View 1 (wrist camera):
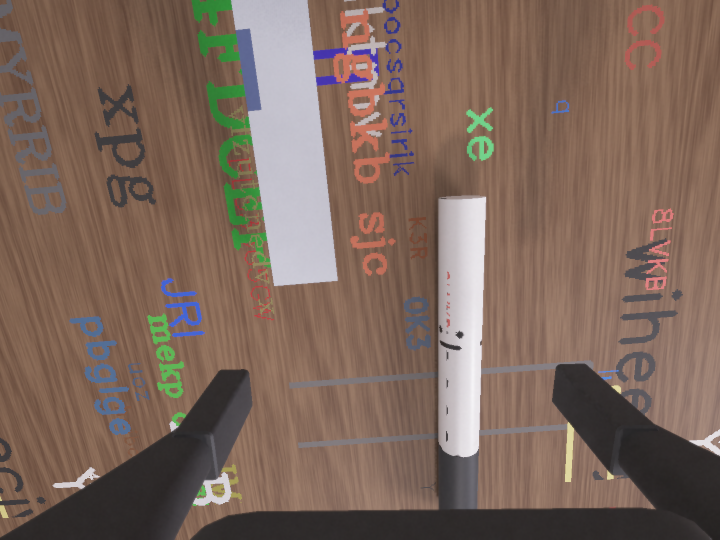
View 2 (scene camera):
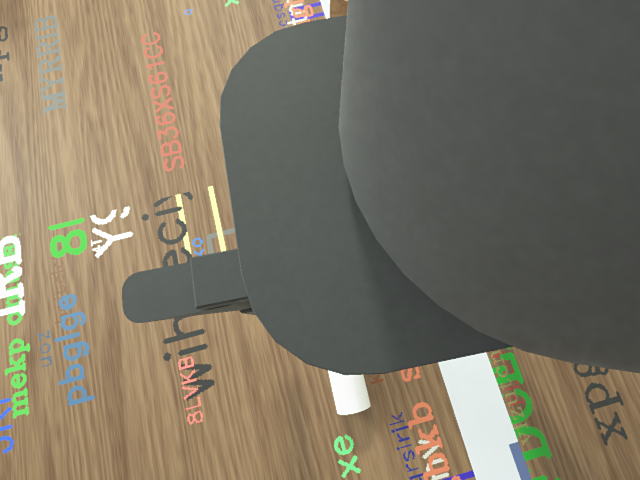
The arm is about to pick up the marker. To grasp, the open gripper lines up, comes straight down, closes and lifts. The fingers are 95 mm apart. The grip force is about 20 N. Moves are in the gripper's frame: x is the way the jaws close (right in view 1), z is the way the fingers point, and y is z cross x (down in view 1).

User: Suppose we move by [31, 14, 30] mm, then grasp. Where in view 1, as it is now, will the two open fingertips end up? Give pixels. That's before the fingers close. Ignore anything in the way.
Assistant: [353, 377] and [593, 374]

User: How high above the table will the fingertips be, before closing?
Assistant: 6 mm

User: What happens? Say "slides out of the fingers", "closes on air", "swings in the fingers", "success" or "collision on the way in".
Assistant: success

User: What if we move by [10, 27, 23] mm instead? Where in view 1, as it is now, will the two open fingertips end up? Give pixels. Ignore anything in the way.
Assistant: [299, 417] and [543, 413]

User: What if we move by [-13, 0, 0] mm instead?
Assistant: [209, 389] and [509, 384]

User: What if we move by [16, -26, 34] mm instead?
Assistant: [310, 280] and [559, 275]
